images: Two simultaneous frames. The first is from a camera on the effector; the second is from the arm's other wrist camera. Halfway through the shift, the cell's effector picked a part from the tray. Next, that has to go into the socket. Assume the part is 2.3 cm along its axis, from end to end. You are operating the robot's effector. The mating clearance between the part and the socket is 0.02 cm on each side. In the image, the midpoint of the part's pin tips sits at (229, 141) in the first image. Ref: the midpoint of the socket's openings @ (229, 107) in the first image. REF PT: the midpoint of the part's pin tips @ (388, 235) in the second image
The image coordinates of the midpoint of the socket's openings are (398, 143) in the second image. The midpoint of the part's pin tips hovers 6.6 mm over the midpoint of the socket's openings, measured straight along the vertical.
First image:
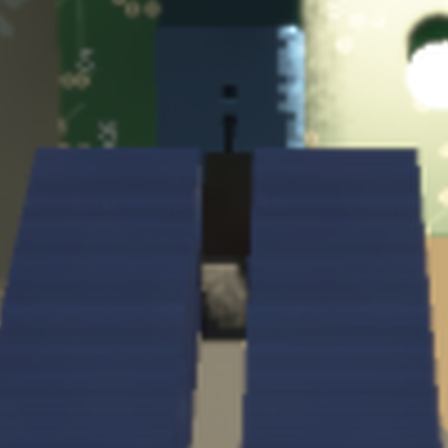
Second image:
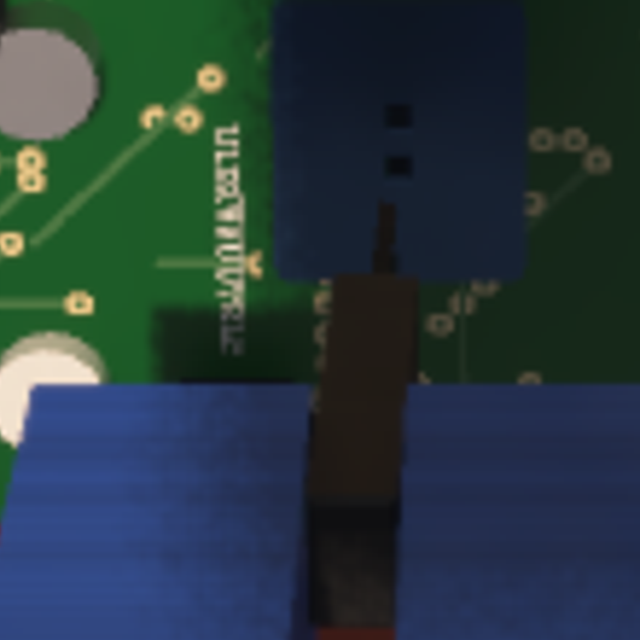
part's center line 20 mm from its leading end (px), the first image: (227, 279)
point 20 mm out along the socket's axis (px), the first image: (218, 254)
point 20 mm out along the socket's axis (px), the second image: (385, 377)
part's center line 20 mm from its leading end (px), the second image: (357, 520)
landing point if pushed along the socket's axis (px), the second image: (393, 162)
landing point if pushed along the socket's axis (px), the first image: (232, 97)
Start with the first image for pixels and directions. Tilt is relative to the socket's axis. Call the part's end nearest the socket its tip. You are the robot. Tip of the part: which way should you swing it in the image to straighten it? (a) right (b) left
a
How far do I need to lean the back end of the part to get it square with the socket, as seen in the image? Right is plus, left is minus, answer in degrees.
-2°
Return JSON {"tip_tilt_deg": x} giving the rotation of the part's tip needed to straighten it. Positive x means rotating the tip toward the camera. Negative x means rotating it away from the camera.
{"tip_tilt_deg": 4}
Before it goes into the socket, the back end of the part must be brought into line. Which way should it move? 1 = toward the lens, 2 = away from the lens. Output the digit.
2
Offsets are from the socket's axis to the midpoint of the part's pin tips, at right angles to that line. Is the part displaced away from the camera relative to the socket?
No
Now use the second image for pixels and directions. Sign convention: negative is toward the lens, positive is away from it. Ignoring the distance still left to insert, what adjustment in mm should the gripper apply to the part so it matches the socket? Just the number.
-1.0
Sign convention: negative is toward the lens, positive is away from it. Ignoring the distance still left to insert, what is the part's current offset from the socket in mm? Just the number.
1.0
